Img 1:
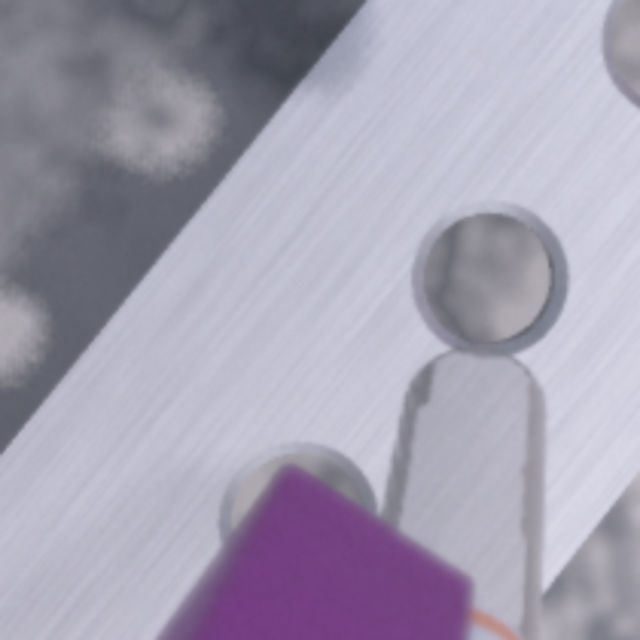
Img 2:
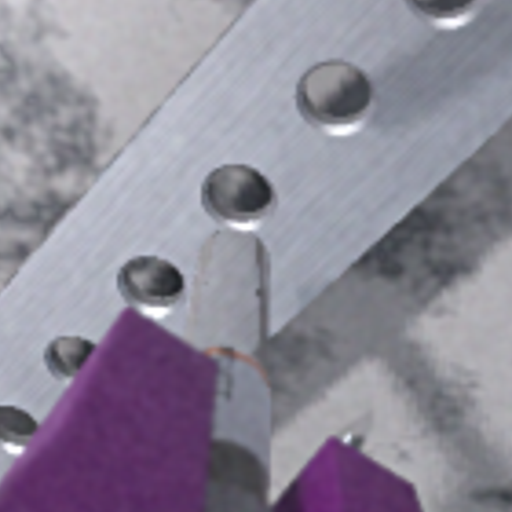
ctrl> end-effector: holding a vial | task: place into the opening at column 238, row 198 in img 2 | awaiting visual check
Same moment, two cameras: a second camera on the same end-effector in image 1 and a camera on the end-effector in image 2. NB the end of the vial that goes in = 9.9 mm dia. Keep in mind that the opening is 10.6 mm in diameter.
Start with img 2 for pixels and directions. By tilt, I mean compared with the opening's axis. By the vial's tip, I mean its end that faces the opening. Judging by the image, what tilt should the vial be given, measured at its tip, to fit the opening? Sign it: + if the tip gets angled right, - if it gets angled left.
4°
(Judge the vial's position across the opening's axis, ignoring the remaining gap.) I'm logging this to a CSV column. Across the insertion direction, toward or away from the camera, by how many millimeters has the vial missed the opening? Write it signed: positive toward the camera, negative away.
8.3
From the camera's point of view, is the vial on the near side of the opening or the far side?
The near side.
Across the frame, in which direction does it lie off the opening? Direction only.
right
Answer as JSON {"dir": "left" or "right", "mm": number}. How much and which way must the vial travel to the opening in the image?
{"dir": "left", "mm": 1.9}
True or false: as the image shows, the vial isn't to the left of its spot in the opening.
True
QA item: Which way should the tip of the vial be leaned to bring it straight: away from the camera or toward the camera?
The tip should be leaned 16° toward the camera.
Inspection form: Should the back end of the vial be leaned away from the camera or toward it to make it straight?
The back end should be leaned 16° away from the camera.
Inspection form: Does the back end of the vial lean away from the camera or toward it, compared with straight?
The back end leans 16° toward the camera.
